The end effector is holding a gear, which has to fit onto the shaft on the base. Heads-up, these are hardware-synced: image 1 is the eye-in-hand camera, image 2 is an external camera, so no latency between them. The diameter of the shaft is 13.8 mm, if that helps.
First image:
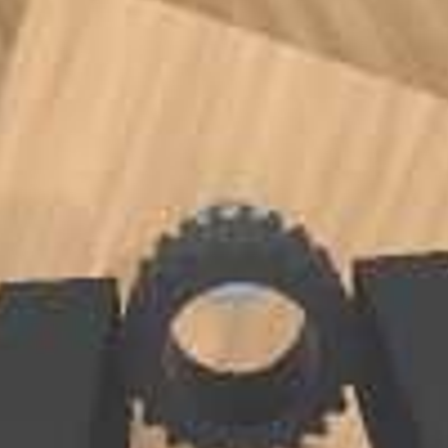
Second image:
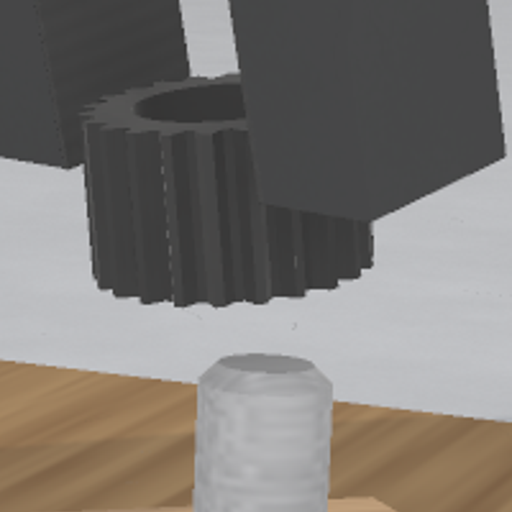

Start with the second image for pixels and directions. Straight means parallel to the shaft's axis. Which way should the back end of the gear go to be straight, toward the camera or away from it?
Away from the camera, by 6°.
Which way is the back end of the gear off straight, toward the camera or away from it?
Toward the camera, by 6°.
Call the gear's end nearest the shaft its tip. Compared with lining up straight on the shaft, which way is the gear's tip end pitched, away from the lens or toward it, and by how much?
Away from the lens, 6°
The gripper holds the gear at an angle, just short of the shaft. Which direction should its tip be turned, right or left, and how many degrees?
Left, 6 degrees
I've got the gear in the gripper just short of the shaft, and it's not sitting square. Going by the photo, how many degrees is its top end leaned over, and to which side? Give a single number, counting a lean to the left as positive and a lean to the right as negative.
6°
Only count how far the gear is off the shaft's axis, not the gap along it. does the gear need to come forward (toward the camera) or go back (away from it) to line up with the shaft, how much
back, 3.9 mm
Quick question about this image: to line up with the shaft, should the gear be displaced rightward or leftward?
It should be displaced rightward.
